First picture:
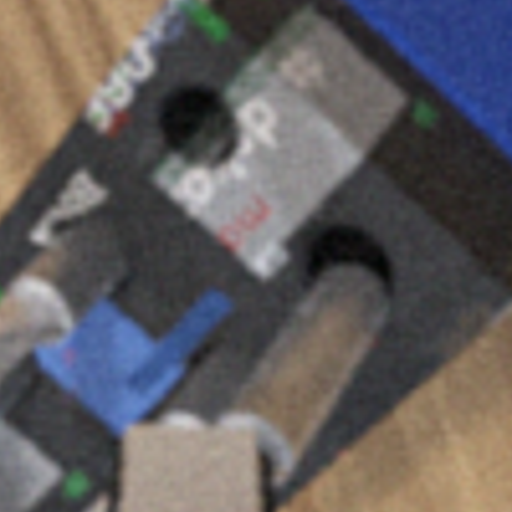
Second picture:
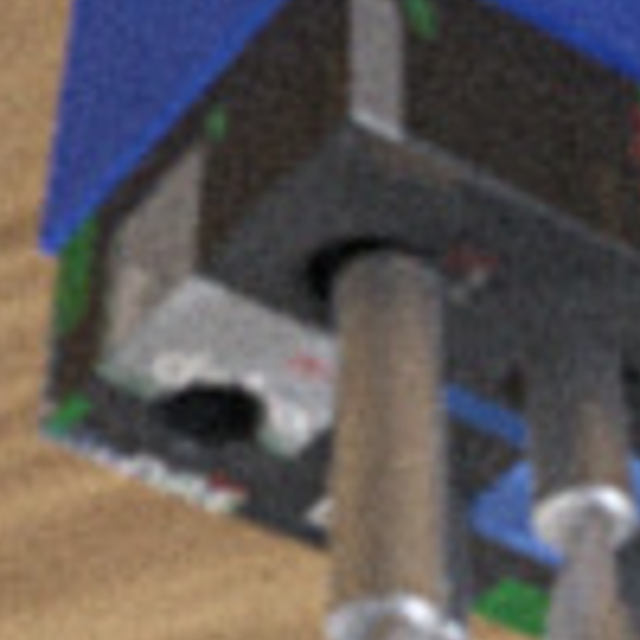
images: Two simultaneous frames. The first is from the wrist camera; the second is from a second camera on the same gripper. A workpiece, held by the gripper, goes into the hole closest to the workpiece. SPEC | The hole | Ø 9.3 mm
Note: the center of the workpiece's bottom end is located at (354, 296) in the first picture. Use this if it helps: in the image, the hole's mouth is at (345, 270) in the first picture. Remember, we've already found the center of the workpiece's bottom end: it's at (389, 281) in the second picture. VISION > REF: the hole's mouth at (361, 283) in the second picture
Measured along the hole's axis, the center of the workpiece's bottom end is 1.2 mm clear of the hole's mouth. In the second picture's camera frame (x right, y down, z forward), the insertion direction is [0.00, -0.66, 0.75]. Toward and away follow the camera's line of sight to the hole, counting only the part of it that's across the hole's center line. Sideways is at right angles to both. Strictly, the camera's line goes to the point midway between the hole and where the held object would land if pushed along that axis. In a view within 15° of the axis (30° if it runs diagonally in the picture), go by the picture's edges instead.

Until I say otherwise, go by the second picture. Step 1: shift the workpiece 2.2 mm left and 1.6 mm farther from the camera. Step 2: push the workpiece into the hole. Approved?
Yes. It's already straight, so go ahead.

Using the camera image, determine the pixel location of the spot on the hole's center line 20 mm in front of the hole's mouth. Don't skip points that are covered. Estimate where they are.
(362, 489)

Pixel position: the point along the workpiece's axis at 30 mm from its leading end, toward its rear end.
(386, 604)

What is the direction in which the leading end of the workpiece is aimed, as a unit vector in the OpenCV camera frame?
[0.02, -0.64, 0.76]

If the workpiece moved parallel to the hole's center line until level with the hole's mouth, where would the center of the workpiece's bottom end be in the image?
(389, 269)

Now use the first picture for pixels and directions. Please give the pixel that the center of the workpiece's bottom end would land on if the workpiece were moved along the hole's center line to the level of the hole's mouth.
(357, 291)
